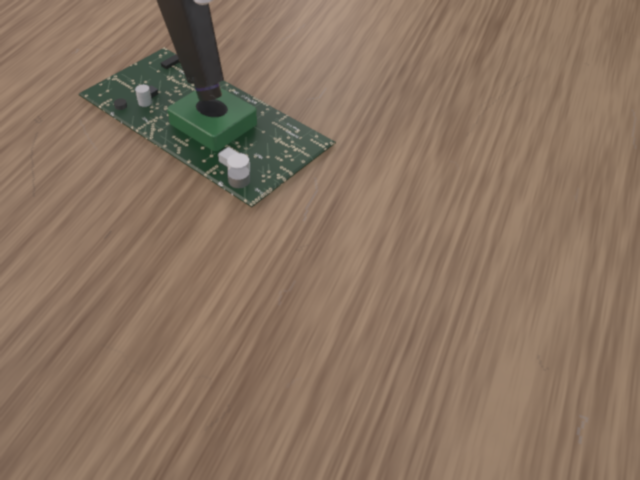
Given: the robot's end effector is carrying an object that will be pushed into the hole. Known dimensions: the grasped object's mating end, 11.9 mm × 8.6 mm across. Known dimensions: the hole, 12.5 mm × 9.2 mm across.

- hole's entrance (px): [211, 107]
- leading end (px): [210, 97]
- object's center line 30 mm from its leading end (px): [186, 16]
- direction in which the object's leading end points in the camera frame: [0.22, 0.89, 0.41]
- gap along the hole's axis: 0.005 m
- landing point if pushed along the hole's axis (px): [211, 107]
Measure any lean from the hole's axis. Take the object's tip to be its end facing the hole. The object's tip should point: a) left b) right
a
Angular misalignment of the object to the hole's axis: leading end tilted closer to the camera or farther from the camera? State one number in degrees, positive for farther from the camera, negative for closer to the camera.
-25
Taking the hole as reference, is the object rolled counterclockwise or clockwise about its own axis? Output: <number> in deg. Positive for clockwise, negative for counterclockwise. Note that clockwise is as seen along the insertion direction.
14
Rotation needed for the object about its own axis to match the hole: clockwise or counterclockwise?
counterclockwise
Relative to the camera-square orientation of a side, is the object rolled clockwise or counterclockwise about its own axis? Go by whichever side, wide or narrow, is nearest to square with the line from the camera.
counterclockwise
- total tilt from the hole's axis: 26 deg
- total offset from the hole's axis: 0.000 m
